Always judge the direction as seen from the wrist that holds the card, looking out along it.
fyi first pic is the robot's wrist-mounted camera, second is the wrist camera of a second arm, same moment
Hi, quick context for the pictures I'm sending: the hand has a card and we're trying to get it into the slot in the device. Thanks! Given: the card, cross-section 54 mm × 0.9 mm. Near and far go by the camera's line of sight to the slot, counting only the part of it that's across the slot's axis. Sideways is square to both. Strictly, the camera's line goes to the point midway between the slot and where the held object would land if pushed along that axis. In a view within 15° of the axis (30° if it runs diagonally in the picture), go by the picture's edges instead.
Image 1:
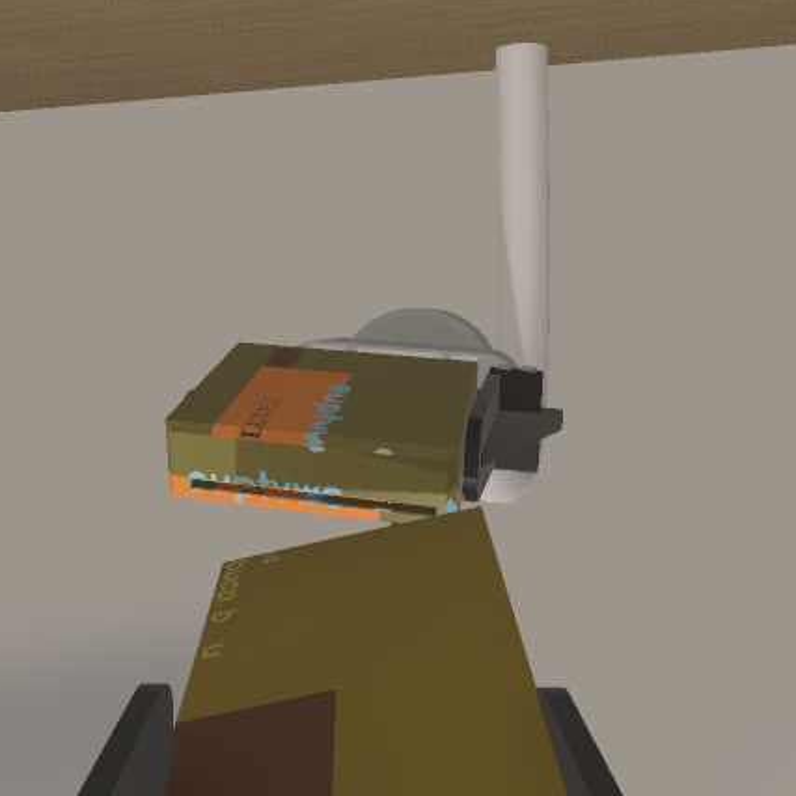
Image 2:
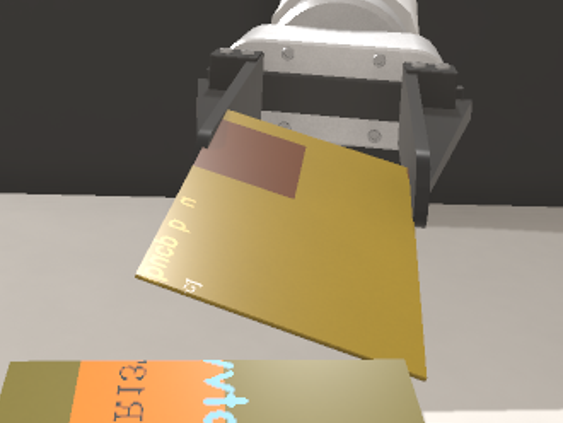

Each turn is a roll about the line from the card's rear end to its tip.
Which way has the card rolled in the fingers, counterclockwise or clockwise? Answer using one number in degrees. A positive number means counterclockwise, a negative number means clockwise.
14
